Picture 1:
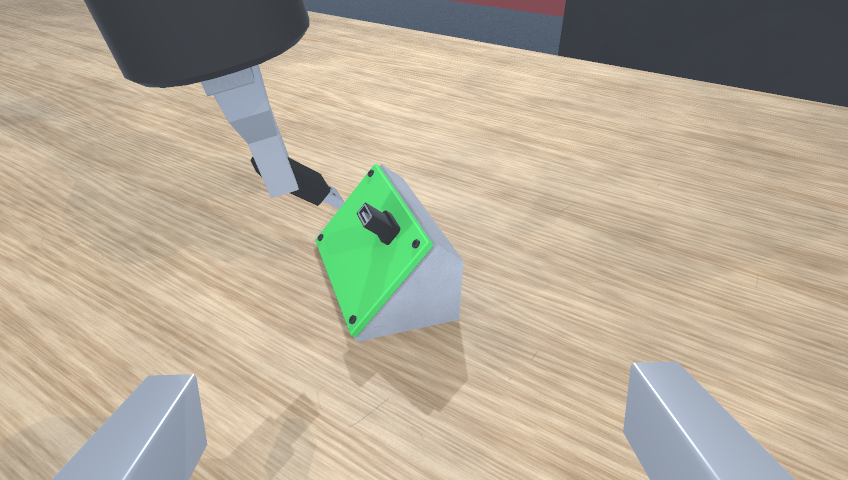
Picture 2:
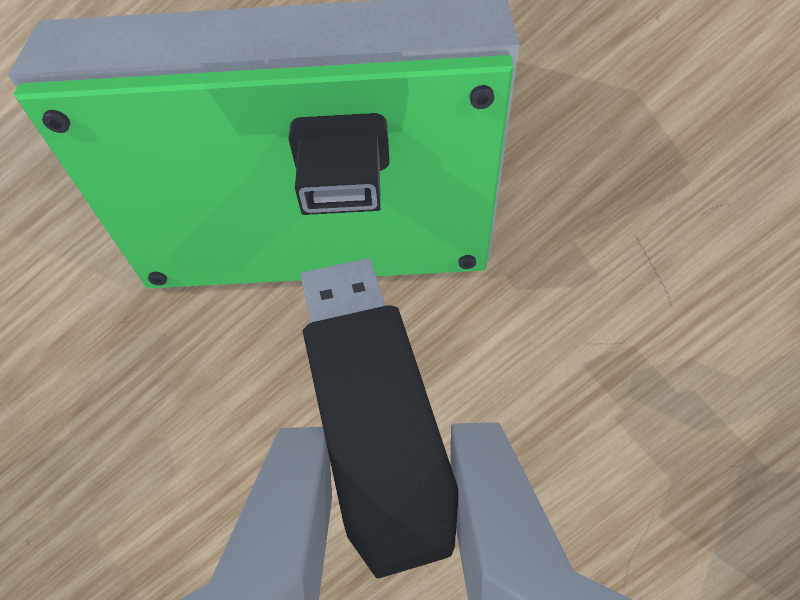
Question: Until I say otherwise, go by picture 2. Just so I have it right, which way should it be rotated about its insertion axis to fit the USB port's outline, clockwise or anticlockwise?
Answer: Anticlockwise
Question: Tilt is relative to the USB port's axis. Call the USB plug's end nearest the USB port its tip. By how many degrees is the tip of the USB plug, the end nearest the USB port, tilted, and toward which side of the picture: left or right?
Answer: 13.3° to the left
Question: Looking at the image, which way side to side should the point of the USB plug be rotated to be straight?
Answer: Right
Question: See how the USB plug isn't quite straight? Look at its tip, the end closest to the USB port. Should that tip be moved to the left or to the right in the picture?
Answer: Right
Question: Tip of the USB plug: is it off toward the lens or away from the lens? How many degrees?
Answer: Away from the lens, 1.9°
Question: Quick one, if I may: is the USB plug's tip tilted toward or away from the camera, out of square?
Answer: Away
